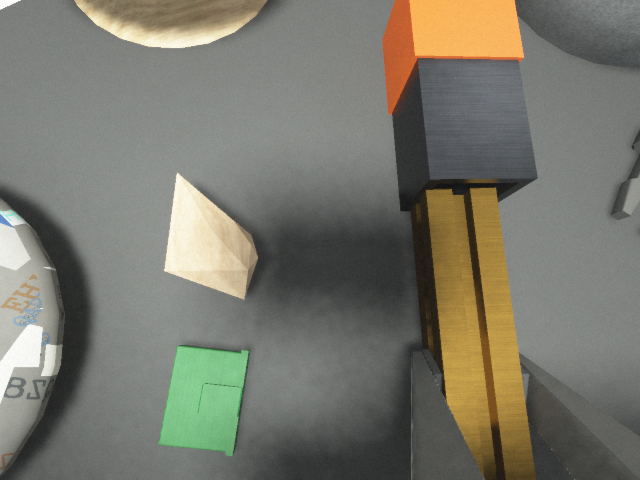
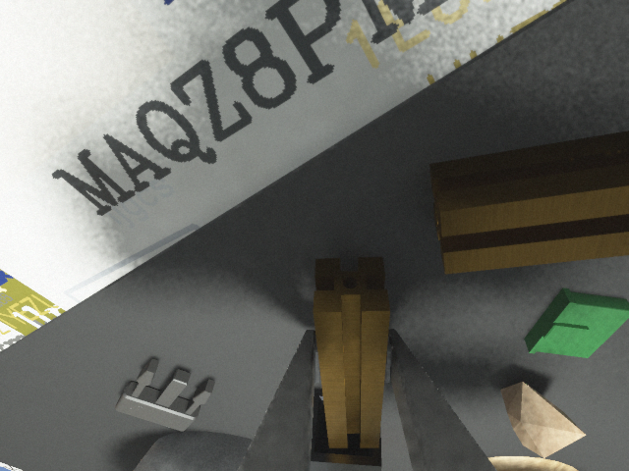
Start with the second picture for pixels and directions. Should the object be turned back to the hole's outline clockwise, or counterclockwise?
clockwise

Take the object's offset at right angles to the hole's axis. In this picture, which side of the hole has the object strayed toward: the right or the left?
It has strayed toward the right.

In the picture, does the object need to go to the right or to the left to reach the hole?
It needs to go to the left.
